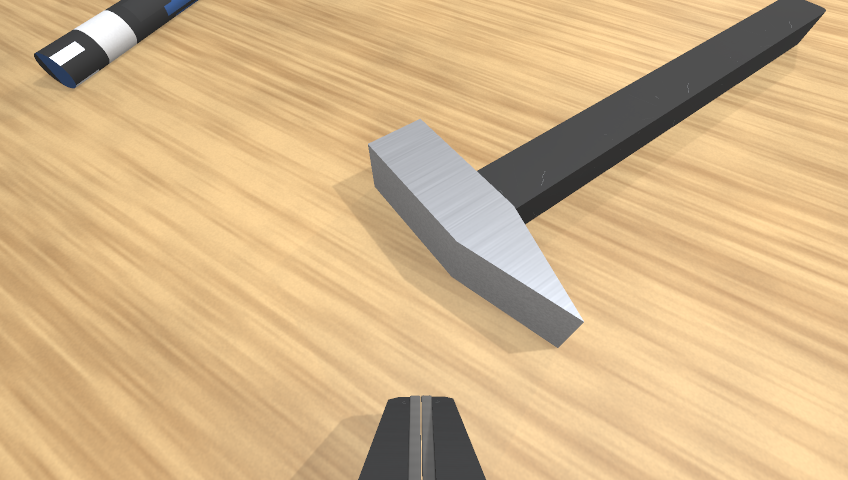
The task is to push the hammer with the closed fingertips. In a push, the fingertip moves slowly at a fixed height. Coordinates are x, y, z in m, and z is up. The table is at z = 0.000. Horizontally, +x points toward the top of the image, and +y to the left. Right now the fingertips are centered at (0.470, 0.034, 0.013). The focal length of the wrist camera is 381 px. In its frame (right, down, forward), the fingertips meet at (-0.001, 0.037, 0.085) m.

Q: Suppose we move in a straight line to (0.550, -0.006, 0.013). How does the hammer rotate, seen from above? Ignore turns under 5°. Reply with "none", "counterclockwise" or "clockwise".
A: counterclockwise
